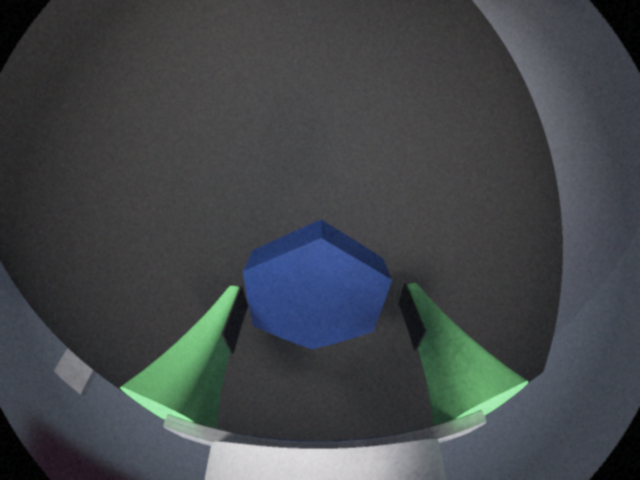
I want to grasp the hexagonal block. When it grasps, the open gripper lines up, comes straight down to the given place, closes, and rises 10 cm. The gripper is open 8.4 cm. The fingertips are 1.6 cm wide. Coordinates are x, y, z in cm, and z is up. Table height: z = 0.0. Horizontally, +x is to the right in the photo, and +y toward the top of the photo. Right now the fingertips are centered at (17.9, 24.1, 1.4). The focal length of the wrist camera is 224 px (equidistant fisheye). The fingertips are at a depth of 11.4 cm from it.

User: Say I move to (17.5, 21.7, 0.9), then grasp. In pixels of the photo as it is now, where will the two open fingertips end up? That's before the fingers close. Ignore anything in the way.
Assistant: (248, 317) and (383, 315)

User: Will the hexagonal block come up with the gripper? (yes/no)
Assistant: yes
